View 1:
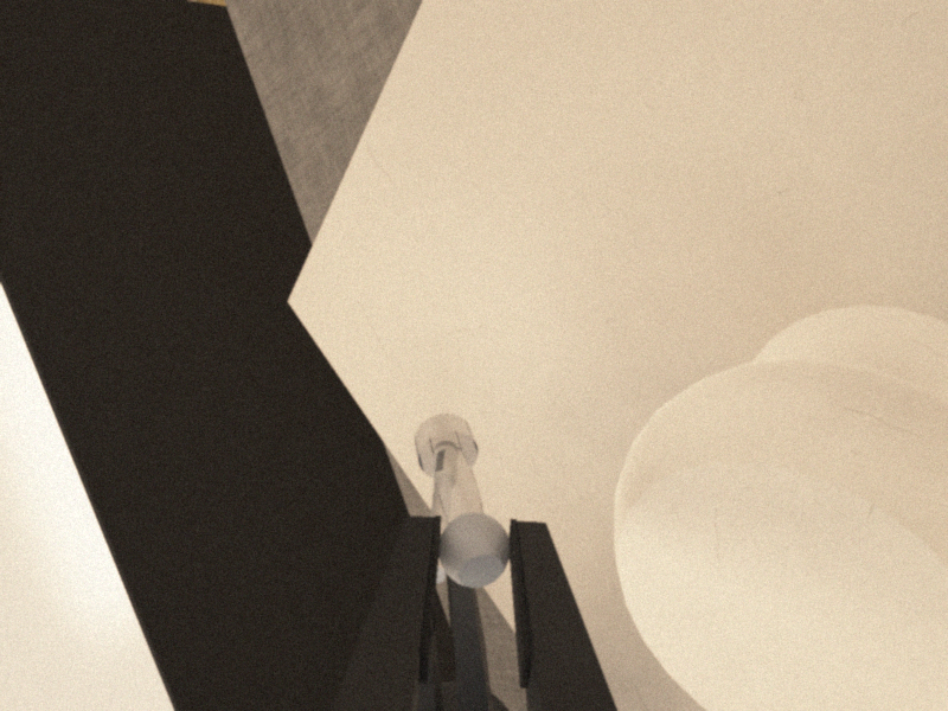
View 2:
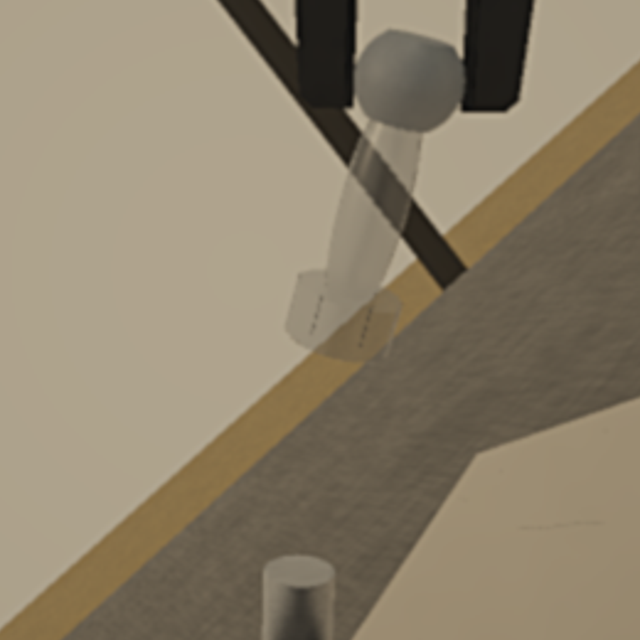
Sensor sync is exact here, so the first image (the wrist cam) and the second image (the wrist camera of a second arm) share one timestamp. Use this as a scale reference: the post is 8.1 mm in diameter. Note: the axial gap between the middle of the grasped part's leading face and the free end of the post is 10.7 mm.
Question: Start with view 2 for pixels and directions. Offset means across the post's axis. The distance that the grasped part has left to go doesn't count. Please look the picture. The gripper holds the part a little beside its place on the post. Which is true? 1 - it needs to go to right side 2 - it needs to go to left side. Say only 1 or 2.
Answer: 2
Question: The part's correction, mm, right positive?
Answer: -3.9 mm
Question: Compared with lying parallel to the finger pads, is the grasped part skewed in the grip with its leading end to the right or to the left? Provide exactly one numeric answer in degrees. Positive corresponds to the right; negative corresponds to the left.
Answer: -12.9
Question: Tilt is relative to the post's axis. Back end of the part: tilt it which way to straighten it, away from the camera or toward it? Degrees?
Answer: Away from the camera, 6.1°
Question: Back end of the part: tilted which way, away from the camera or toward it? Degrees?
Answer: Toward the camera, 6.1°
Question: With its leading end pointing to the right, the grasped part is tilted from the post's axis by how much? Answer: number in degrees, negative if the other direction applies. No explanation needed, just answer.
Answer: -12.9
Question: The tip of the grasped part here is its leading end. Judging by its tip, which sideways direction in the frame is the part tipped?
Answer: Left
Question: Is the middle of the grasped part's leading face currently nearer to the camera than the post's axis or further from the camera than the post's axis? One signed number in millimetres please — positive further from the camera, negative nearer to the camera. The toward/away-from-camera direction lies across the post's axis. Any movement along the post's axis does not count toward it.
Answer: 63.2
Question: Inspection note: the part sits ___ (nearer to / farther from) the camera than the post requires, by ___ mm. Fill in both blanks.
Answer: Farther from, 63.2 mm
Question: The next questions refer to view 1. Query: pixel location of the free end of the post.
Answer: (434, 575)
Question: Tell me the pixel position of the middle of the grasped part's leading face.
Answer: (443, 437)
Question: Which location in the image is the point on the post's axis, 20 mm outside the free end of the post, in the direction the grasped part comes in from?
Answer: (429, 620)
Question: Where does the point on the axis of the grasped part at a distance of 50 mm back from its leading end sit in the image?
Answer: (480, 571)
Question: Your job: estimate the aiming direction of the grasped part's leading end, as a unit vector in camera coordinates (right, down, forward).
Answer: [-0.21, -0.48, 0.85]
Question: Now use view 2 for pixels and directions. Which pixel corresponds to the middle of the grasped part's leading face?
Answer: (335, 340)
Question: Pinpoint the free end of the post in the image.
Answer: (299, 570)
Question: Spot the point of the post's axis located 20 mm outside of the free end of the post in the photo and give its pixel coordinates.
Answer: (304, 402)
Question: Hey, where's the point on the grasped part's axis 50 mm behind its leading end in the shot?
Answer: (420, 39)
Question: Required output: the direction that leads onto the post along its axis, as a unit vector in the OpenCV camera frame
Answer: [-0.02, 0.98, 0.20]
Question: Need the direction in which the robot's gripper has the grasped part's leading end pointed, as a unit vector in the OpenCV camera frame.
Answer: [-0.23, 0.92, 0.31]
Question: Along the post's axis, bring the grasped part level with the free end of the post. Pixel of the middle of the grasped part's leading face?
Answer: (333, 403)
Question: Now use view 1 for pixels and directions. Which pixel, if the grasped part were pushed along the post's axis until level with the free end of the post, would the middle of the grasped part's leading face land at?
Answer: (445, 419)
